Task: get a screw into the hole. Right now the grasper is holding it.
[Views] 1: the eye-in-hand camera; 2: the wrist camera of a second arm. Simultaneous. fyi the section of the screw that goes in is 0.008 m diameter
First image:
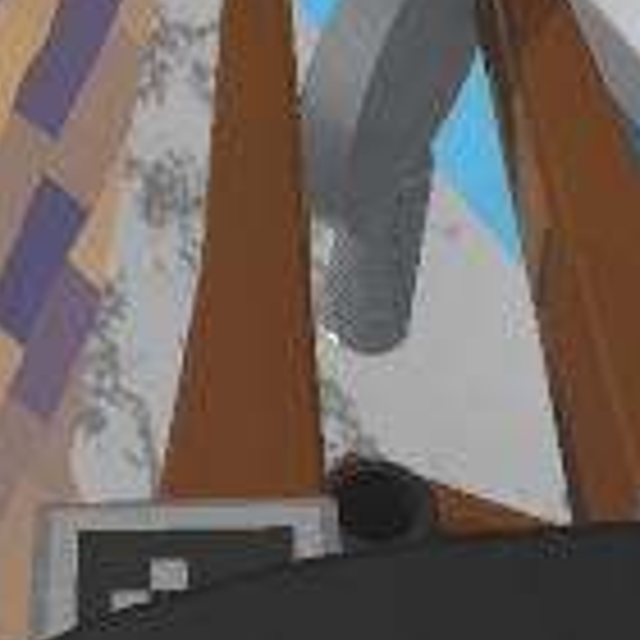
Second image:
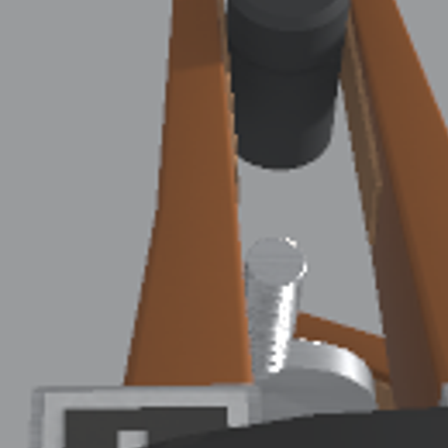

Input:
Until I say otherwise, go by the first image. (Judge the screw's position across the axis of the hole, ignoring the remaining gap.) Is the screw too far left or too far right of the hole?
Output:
left
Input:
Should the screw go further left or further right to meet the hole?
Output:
right
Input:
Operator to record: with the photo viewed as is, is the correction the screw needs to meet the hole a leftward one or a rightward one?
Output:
Rightward
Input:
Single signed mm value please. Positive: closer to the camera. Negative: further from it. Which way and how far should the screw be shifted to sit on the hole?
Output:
-1.1
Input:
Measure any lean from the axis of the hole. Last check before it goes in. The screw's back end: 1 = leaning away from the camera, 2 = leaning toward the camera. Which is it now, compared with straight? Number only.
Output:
1
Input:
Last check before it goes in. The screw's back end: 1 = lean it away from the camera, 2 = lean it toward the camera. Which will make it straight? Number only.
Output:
2
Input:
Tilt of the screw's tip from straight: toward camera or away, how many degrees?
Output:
Toward, 2°
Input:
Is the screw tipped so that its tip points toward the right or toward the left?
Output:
Its tip points toward the left.
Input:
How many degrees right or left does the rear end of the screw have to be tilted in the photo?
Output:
4° left.
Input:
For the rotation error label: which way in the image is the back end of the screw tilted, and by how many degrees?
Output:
Right, 4°
